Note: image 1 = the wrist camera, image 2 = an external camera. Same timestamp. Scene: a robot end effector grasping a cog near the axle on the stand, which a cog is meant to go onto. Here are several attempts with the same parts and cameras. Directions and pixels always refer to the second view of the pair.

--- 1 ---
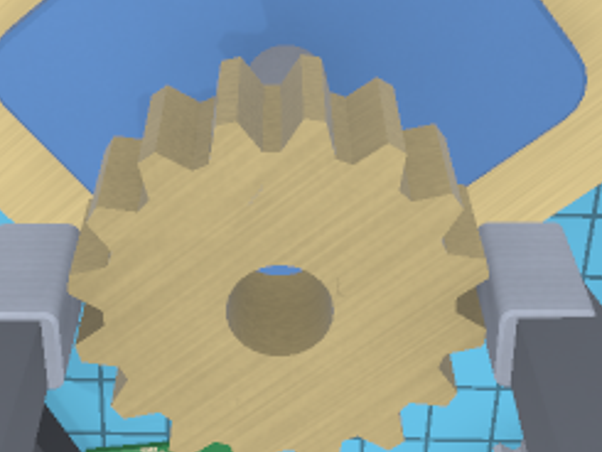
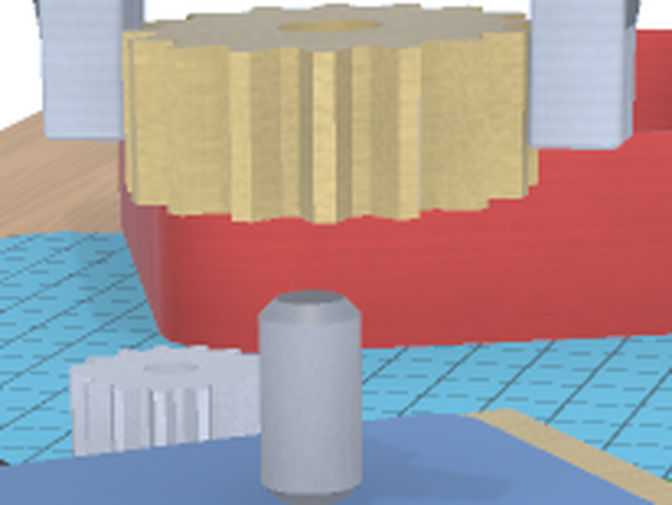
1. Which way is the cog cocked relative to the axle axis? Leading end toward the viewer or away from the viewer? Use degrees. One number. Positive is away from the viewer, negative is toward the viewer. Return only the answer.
0
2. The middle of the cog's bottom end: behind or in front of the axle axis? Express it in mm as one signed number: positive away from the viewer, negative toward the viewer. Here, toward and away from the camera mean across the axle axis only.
5.5
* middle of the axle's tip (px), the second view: (309, 297)
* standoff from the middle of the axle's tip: 12.0 mm

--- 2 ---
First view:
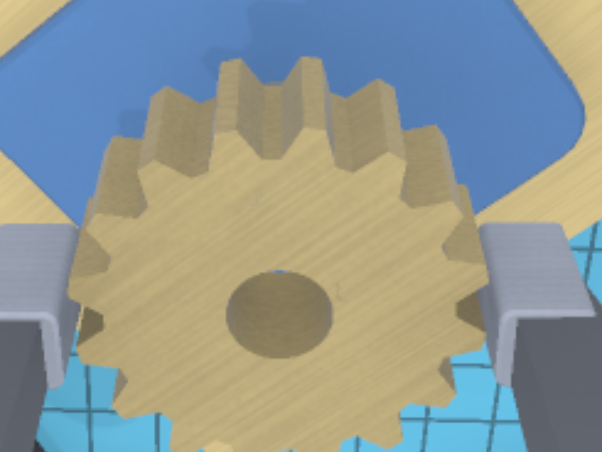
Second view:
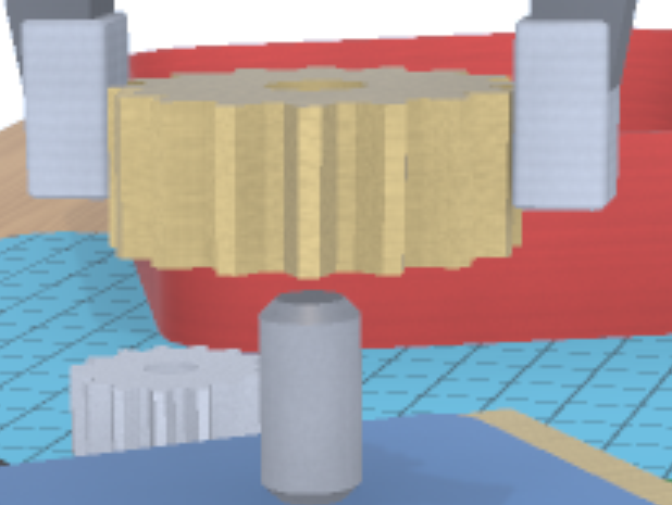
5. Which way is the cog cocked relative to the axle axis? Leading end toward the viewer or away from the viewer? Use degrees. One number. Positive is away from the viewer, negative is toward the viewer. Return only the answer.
-2
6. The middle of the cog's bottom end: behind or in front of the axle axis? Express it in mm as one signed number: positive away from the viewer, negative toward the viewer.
2.8
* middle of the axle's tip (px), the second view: (309, 297)
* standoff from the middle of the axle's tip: 5.6 mm

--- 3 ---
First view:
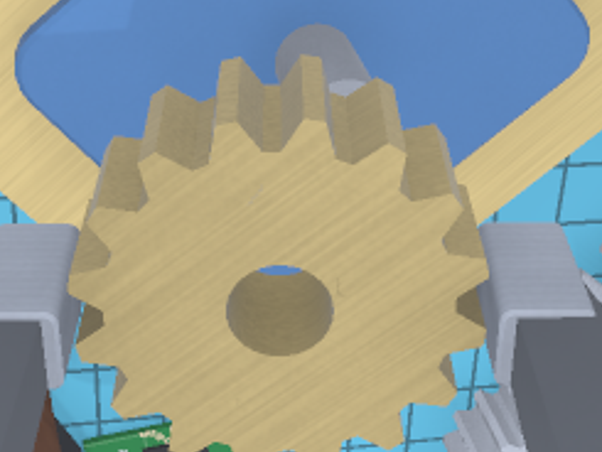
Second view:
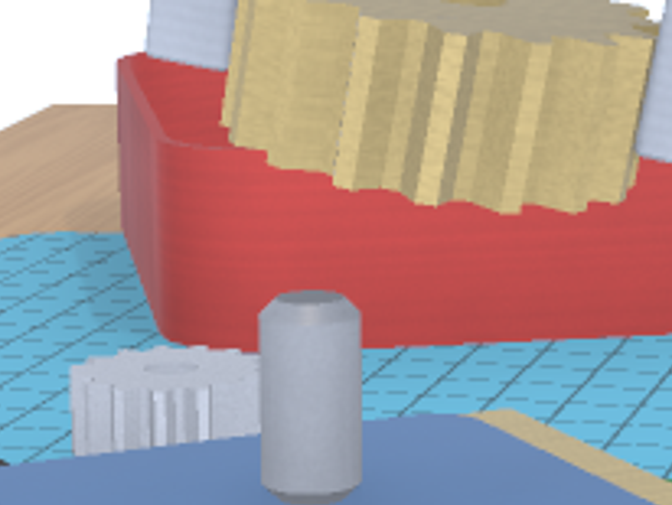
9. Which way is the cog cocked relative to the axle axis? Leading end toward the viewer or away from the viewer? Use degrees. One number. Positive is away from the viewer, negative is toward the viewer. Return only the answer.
4
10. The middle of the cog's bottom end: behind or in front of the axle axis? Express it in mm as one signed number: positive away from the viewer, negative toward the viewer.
2.9
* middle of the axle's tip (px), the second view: (309, 297)
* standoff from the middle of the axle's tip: 16.0 mm

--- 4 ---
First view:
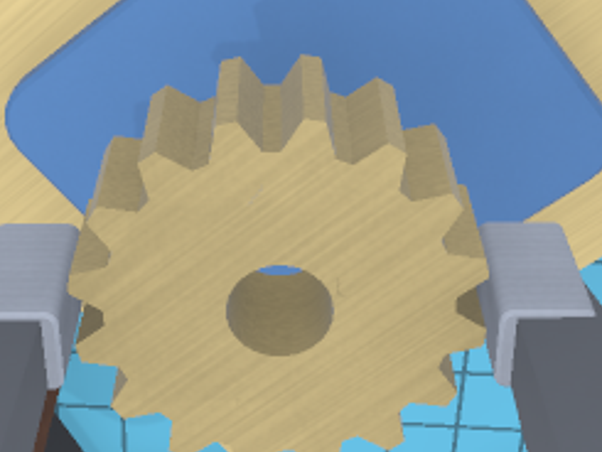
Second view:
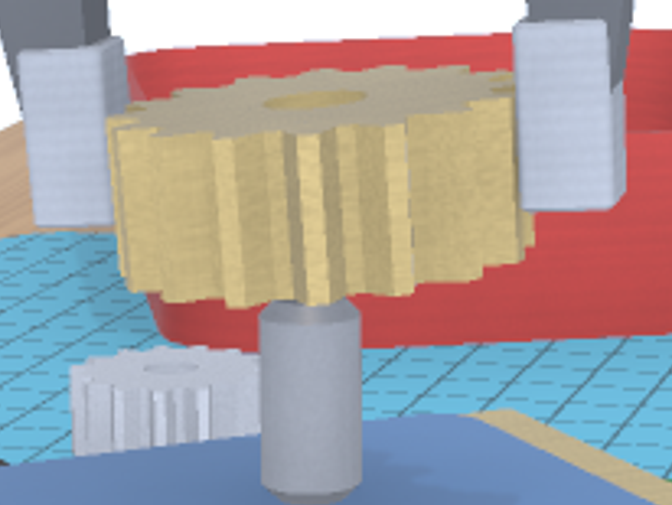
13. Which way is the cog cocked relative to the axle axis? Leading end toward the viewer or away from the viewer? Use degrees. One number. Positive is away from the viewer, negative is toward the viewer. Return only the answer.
1
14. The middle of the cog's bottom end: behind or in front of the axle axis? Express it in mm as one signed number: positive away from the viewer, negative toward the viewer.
-0.5
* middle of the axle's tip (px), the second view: (309, 297)
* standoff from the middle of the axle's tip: 4.6 mm

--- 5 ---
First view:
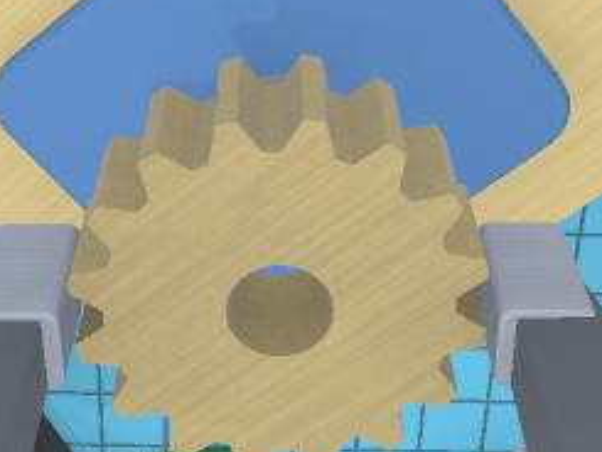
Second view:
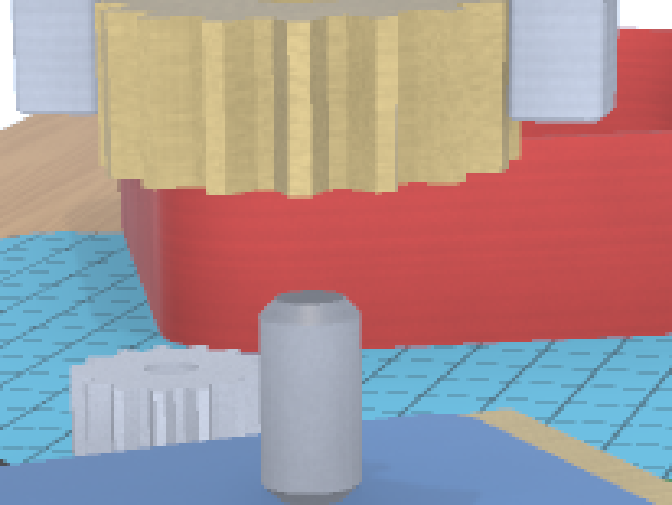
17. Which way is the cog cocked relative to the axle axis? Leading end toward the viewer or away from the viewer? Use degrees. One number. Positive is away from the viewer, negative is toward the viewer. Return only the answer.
0
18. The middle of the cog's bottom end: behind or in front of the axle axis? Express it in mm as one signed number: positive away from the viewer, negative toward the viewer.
0.0
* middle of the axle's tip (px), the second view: (309, 297)
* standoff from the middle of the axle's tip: 15.9 mm
